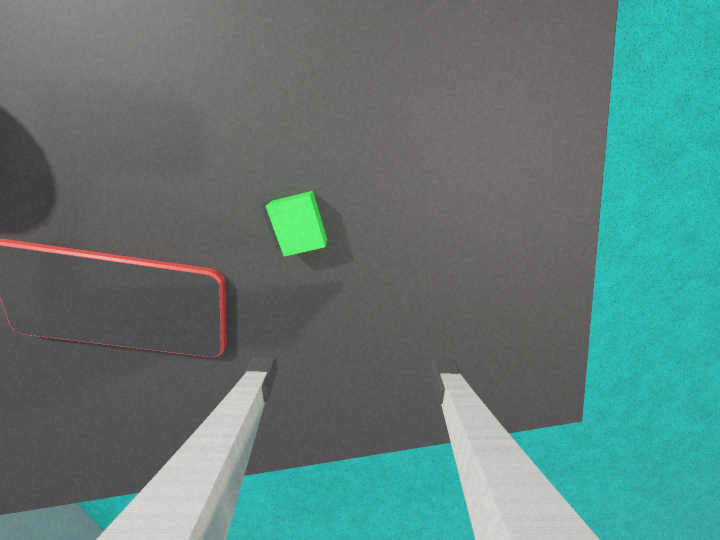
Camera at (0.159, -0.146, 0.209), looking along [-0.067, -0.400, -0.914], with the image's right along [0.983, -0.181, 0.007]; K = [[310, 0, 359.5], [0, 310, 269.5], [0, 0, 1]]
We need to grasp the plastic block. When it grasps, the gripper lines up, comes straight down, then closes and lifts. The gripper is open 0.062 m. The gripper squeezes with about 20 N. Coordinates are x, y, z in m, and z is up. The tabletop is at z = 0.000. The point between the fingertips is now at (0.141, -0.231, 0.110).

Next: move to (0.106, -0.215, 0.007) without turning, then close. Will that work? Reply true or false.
false

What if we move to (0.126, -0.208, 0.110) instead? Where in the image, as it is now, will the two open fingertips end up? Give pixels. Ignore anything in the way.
(221, 323) and (384, 325)

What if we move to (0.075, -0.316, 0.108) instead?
(204, 506) and (320, 506)

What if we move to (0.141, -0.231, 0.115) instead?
(274, 374) and (433, 375)

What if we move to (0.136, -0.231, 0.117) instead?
(258, 380) and (420, 382)

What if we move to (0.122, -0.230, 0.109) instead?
(231, 368) and (383, 370)

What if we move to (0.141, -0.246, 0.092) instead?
(295, 364) and (425, 366)

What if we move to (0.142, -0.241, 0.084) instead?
(296, 343) and (422, 345)

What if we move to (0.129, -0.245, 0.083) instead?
(274, 354) and (397, 355)
